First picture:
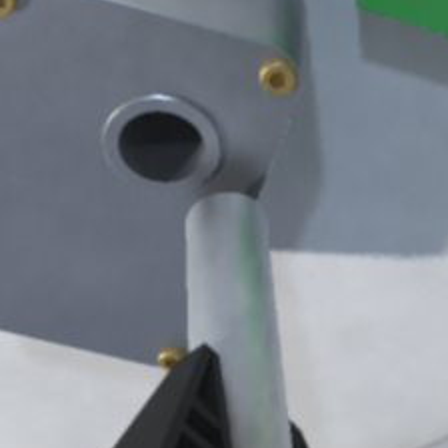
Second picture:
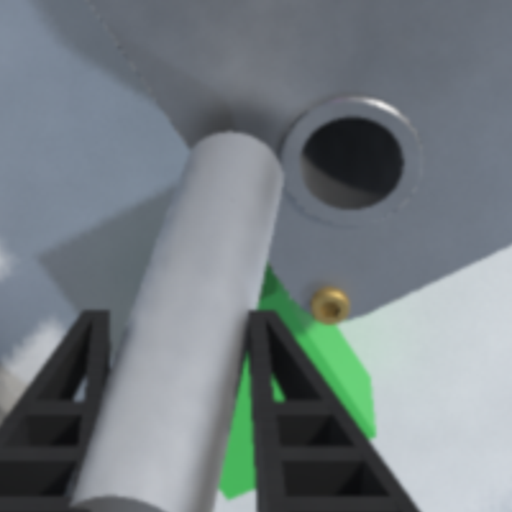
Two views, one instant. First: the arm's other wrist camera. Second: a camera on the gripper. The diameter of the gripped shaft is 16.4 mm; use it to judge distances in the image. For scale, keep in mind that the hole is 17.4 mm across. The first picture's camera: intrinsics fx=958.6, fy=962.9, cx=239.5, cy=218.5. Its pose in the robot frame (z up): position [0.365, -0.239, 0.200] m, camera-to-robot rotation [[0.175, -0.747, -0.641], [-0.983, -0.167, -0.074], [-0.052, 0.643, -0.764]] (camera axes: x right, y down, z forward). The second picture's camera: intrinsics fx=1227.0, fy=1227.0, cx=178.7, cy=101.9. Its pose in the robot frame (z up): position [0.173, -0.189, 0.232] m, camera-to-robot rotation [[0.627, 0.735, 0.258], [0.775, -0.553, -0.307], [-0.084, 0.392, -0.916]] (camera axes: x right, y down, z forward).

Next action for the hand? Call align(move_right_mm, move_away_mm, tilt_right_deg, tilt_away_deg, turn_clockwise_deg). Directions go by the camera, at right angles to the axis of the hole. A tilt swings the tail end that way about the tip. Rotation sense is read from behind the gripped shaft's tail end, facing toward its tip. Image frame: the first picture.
align(-15.0, -12.4, -6, -1, 0)
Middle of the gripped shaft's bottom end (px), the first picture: (226, 223)
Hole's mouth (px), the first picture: (161, 147)
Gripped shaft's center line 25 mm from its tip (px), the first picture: (232, 314)
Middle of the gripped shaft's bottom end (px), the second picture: (233, 176)
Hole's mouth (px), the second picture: (351, 164)
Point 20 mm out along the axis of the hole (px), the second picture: (357, 221)
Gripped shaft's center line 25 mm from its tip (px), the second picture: (209, 260)
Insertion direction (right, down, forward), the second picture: [0.08, -0.39, 0.92]
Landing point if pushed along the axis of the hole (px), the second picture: (234, 162)
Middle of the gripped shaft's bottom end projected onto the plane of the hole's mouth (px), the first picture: (227, 206)
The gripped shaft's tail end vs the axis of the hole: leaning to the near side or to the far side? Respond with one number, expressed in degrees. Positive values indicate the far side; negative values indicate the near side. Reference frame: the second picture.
3.1
